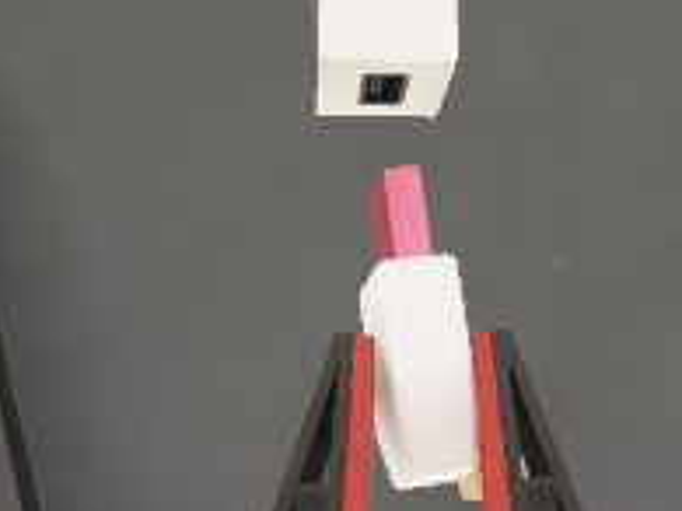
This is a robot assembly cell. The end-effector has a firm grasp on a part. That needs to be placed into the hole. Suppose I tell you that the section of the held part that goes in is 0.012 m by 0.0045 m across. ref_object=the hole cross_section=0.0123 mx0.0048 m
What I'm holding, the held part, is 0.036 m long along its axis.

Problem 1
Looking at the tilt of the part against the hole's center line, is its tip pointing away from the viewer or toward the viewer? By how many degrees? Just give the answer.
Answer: Away, 4°
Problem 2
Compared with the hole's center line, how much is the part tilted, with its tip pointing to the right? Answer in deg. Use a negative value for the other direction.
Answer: -7
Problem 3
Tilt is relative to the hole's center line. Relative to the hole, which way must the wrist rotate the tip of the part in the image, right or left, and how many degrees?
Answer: Right, 7 degrees
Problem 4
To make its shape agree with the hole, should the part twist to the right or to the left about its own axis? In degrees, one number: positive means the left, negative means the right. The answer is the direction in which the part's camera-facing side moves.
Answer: +6
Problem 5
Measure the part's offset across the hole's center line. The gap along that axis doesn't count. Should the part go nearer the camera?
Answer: No
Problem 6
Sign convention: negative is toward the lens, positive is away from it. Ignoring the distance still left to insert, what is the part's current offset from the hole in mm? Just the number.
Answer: -5.1
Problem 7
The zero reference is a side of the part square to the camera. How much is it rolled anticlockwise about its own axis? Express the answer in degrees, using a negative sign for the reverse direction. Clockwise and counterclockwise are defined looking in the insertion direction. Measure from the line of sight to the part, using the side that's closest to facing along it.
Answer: -13
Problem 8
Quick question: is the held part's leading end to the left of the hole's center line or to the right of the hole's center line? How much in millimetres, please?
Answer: Right, 1.2 mm
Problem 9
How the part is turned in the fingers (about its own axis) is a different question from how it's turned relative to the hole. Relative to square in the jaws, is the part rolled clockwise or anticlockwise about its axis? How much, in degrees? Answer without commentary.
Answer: Clockwise, 11°
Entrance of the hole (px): (383, 89)
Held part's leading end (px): (393, 182)
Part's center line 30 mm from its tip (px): (426, 423)
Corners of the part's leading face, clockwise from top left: (383, 167), (419, 164), (401, 196), (368, 198)
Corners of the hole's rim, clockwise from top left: (368, 74), (405, 75), (397, 103), (363, 103)
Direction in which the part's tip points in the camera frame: [-0.15, -0.91, 0.40]
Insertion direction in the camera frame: [-0.03, -0.94, 0.34]
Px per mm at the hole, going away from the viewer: 2.3
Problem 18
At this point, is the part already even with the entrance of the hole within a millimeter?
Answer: No
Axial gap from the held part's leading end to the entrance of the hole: 14.1 mm
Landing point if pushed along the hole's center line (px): (392, 77)
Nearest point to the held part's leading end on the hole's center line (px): (384, 191)
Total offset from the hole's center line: 5.3 mm
